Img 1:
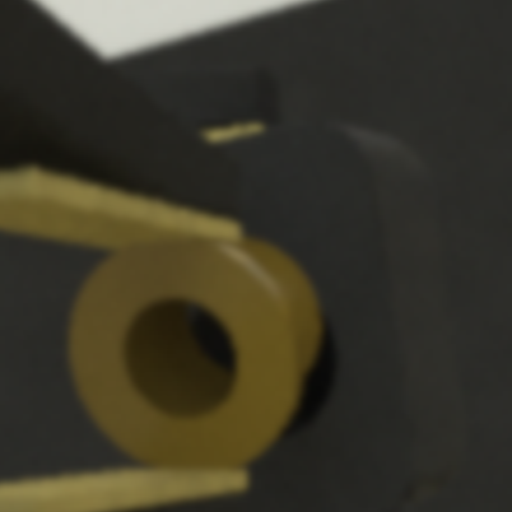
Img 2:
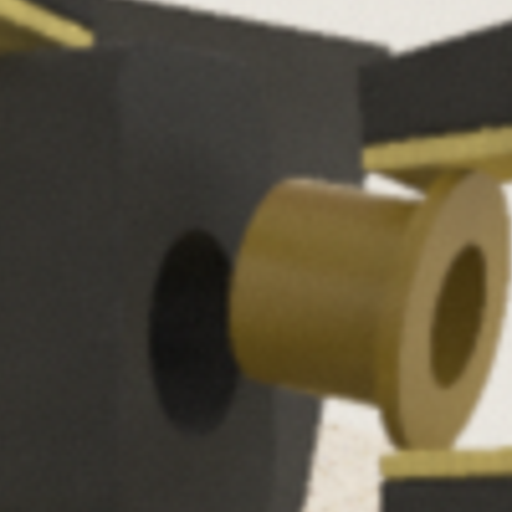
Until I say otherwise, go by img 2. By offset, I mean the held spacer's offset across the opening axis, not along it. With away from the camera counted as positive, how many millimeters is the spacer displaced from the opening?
1.6 mm
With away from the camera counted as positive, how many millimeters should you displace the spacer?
-1.6 mm
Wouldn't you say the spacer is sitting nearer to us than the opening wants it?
No
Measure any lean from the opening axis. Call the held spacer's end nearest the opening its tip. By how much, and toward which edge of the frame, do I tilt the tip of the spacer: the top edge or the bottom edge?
11° toward the bottom edge
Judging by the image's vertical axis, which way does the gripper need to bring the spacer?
Down
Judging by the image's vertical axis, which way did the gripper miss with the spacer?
Up
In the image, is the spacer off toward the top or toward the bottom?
Top
